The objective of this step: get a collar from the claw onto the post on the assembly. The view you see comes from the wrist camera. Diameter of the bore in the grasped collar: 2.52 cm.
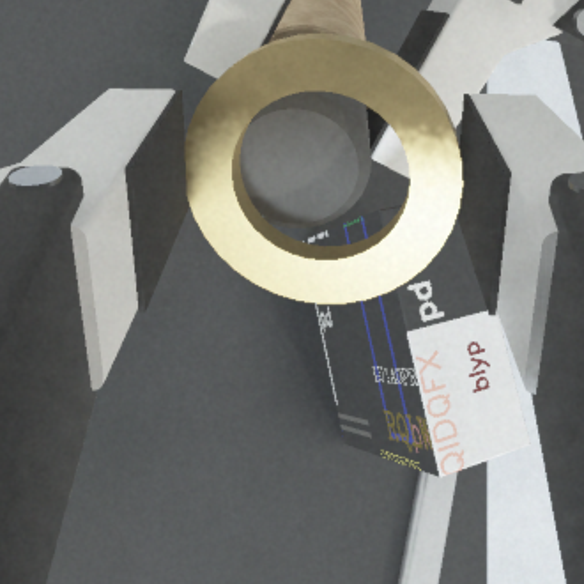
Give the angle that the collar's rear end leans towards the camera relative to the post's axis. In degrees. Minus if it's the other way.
5.0

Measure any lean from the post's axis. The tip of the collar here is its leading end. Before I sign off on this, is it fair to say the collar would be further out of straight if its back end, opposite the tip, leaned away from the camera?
No

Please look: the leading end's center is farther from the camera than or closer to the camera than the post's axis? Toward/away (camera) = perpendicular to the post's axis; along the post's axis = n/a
closer

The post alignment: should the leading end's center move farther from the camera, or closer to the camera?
farther

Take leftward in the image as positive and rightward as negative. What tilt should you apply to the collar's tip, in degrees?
8.0°

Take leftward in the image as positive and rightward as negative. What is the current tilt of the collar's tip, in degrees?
-8.0°

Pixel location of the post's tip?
[294, 168]

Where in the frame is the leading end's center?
[324, 167]

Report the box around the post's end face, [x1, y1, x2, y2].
[231, 109, 358, 223]

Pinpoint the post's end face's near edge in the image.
[299, 109]

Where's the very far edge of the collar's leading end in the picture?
[312, 286]

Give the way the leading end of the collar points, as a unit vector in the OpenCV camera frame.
[0.12, -0.30, 0.94]

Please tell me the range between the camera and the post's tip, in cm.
11.2 cm

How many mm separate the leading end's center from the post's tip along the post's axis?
3 mm

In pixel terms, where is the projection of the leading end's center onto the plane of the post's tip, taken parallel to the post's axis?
[324, 157]
